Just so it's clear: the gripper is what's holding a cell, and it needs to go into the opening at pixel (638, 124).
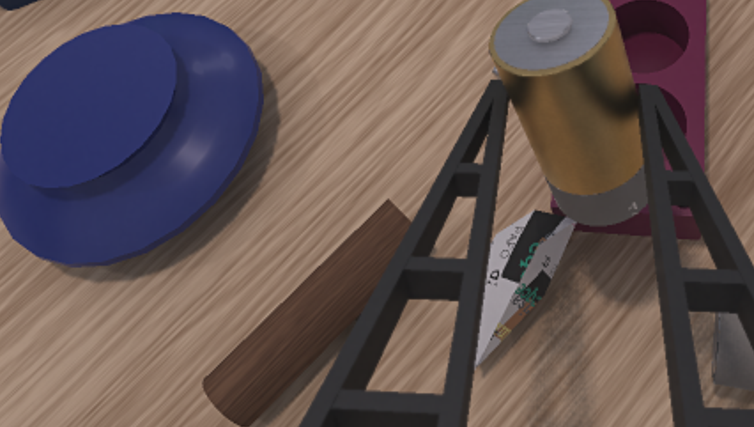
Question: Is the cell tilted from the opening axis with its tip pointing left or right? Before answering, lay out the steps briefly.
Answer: Tip at [605, 181]
50 mm back along its center line: [550, 28]
If it were straight, that would be at [585, 79]
The difference has a component of 31.2 px left
At about 5.27 px/mm, that's 31.2 / 5.27 = 5.9 mm
Its top leans asin(5.9 / 50) = 7° that way, so its tip points right
So: Right

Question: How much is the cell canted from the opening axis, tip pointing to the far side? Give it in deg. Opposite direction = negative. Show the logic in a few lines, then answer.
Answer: Tip at [605, 181]
50 mm back along its center line: [550, 28]
If it were straight, that would be at [585, 79]
The difference has a component of 62.6 px to the far side
At about 4.44 px/mm, that's 62.6 / 4.44 = 14.1 mm
Its top leans asin(14.1 / 50) = 16° that way, so its tip points to the near side
So: -16

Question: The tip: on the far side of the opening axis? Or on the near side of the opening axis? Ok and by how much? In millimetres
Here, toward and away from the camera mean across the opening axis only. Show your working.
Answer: Tip at [605, 181], opening at [638, 124]
Gap along the axis ≈ 30.4 mm
Pushed straight in, it lands at [613, 222]
Its miss has a component of 94.4 px to the near side
Scale that way ≈ 3.2 px/mm
Offset = 94.4 / 3.2 = 29.5 mm
So: Near side, 29.5 mm
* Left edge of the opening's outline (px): [591, 129]
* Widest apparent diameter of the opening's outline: 96 px
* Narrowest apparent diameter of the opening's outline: 85 px
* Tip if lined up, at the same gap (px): [634, 73]
